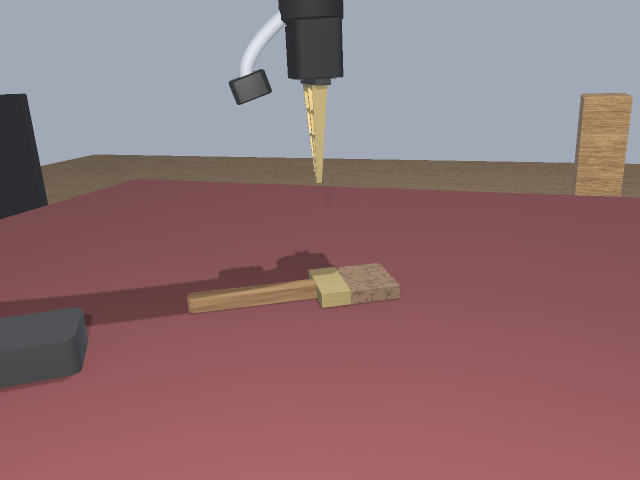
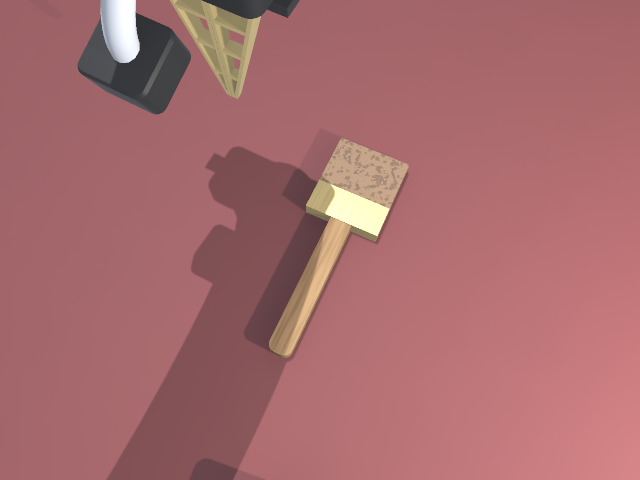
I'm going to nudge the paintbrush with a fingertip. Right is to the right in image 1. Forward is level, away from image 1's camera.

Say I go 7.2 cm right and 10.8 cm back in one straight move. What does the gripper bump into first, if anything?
Nothing
